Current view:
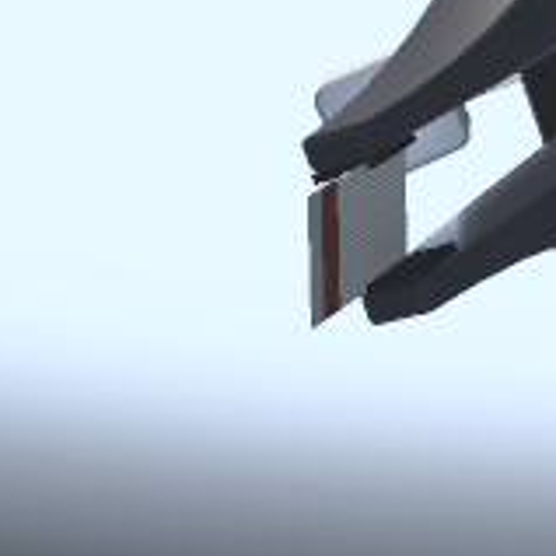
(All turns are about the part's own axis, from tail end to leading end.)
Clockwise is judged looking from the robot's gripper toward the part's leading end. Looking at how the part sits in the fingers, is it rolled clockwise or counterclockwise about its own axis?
Counterclockwise
